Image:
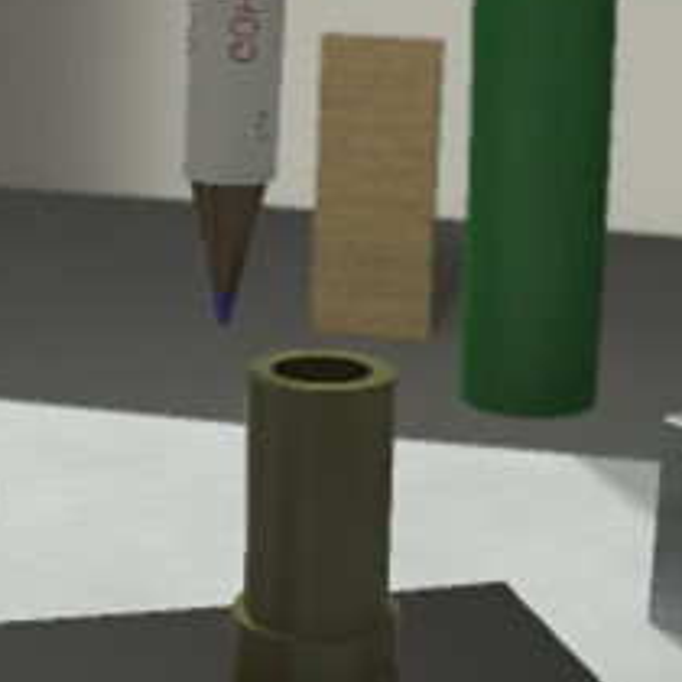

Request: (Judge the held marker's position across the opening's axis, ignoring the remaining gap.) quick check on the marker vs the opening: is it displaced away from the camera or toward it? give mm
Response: away from the camera, 8.8 mm
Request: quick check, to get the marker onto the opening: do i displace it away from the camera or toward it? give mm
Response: toward the camera, 8.8 mm
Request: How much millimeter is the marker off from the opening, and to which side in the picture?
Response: 16.2 mm to the left
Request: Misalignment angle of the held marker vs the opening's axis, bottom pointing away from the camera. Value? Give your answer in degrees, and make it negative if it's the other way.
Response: 1
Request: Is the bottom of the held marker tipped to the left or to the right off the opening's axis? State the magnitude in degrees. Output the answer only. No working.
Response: 1° left
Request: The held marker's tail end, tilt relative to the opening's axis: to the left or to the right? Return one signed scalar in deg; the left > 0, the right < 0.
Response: -1
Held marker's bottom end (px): (223, 324)
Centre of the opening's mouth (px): (321, 369)
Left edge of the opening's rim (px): (270, 368)
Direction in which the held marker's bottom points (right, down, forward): [-0.07, 0.97, 0.24]
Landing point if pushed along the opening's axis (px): (222, 352)
